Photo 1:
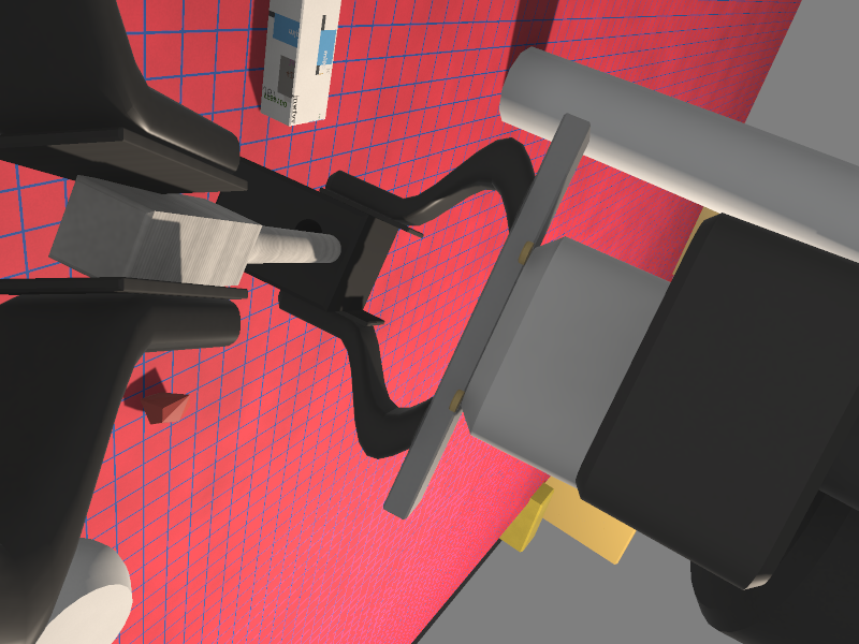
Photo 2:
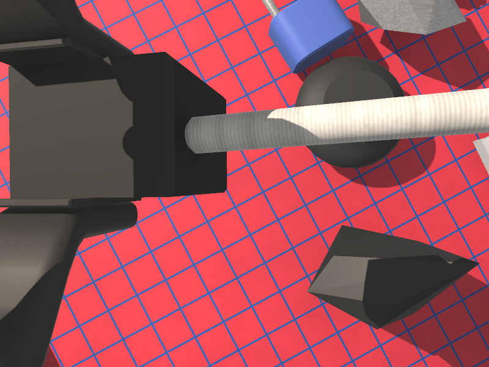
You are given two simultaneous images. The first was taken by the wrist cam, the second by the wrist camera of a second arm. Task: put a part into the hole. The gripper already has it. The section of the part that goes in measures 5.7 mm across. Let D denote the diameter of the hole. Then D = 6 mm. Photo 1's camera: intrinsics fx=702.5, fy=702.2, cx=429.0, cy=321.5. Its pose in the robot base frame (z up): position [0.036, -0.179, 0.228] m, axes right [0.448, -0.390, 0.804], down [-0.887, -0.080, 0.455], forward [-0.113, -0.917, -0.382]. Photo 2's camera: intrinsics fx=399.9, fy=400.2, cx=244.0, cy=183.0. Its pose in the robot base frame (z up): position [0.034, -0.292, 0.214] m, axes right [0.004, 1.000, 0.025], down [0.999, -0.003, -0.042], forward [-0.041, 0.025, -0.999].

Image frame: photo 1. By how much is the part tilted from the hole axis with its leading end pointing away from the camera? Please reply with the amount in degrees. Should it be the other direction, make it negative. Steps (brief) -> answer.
If it were straight, the part would be seen about 19° from end-on
It's seen about 17° from end-on
Its tail end leans 19 - 17 = 2° closer to the camera, so its leading end points farther from the camera
So: +2
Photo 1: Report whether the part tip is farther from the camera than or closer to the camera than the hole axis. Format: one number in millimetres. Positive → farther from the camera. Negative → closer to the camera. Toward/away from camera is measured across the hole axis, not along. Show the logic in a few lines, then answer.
Photo 1: leading end at [328, 248], hole at [308, 233]
Photo 2: leading end at [189, 135], hole at [194, 145]
Let g be the gap along the axis, d the offset away from photo 1's camera, and s the offset downward in photo 1
s ≈ 2.0 mm
In photo 1 it looks -4.6 mm out along the axis: 0.36 g + 0.93 d - 0.02 s = -4.6
In photo 2 it looks -0.7 mm out along the axis: 0.94 g + 0.33 d - 0.03 s = -0.7
Solving: g = 1.2 mm, d = -5.4 mm
So: -5.4
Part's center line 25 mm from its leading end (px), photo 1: [283, 246]
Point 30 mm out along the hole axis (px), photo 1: [242, 217]
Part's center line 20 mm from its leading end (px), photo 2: [318, 124]
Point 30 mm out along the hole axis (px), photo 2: [378, 138]
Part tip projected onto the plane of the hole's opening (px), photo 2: [182, 136]
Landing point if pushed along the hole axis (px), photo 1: [330, 249]
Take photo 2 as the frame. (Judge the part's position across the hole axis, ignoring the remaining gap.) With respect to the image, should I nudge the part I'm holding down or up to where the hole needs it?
down
